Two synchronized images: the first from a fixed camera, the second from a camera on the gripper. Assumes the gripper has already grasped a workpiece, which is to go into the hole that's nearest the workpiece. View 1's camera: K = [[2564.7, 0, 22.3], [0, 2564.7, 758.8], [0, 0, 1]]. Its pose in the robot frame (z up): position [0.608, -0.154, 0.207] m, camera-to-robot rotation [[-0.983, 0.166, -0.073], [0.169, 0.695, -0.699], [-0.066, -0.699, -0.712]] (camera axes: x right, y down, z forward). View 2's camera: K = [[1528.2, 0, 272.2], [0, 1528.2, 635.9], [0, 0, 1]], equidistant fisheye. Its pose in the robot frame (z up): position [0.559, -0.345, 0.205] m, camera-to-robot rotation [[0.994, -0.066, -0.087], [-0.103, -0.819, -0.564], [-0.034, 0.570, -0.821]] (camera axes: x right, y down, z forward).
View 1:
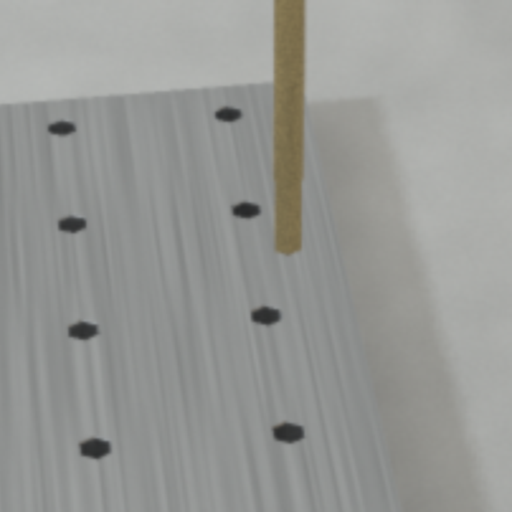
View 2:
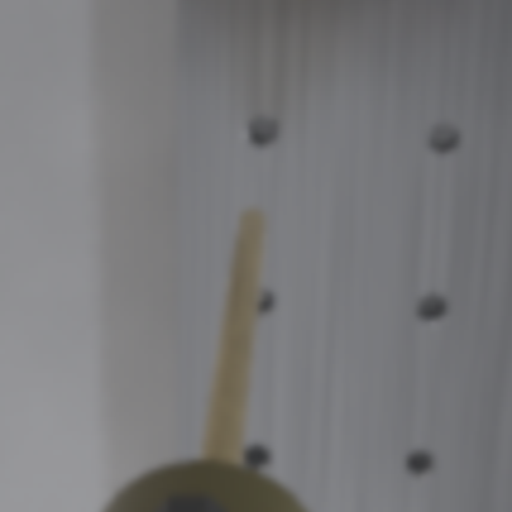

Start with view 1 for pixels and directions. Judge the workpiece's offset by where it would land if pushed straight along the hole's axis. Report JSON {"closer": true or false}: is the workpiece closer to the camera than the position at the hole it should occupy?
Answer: {"closer": false}
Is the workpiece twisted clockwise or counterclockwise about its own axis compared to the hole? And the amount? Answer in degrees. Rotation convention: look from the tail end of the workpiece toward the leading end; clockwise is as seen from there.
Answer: Hard to tell from this view: probably between 30° clockwise and 3° counterclockwise. A closer look or another angle would help.
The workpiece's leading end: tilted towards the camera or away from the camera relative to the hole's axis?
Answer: away
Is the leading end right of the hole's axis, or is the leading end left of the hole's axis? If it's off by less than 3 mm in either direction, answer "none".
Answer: none
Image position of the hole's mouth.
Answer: (288, 431)
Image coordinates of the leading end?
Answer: (287, 247)
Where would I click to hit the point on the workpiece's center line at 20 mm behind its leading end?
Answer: (288, 103)
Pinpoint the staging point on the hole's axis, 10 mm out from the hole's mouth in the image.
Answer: (289, 367)
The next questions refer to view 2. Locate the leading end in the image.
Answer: (253, 220)
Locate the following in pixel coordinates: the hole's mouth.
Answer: (263, 131)
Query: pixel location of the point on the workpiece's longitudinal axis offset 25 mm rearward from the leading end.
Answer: (243, 290)
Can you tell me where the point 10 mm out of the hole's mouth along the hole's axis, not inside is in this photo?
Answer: (260, 152)
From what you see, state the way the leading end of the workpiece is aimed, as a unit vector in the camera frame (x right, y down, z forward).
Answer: [0.03, -0.54, 0.84]
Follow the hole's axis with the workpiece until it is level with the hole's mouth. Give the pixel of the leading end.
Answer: (261, 161)
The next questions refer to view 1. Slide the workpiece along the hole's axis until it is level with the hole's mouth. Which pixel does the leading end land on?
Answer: (286, 410)
